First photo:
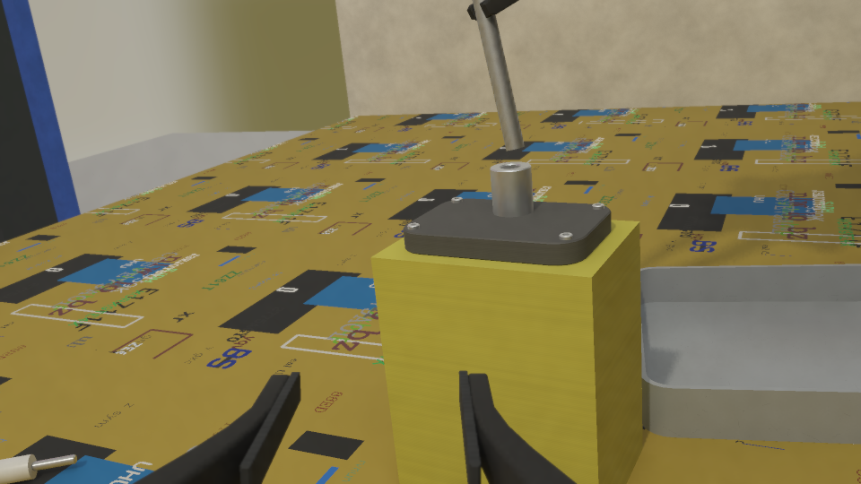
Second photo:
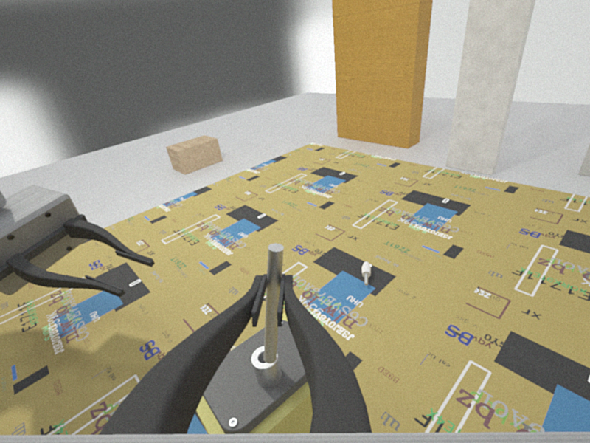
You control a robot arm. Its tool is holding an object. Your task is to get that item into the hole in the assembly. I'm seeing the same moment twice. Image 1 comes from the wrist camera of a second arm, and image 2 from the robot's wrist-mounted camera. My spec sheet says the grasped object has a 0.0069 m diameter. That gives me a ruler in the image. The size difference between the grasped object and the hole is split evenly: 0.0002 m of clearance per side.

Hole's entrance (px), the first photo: (510, 166)
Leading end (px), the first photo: (515, 148)
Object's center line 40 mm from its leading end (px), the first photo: (491, 39)
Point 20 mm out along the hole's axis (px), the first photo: (506, 110)
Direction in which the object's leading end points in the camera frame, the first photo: [0.24, 0.96, 0.16]
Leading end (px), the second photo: (270, 358)
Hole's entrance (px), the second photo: (264, 356)
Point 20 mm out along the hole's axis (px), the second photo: (258, 332)
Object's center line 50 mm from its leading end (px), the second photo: (274, 282)
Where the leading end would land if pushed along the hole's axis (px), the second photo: (271, 364)
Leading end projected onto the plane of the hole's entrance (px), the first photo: (516, 162)
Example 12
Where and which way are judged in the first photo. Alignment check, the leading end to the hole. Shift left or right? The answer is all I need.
Left
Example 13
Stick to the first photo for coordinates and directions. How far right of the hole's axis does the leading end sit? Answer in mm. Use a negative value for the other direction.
2.2
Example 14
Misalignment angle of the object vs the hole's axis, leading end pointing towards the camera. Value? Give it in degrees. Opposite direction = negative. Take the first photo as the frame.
7
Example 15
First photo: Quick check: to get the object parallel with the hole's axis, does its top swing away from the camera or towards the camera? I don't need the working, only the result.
Towards
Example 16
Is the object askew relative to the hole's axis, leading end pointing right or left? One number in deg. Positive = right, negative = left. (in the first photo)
9
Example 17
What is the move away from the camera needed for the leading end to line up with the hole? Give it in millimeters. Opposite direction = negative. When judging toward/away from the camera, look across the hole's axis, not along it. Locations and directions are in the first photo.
-6.0
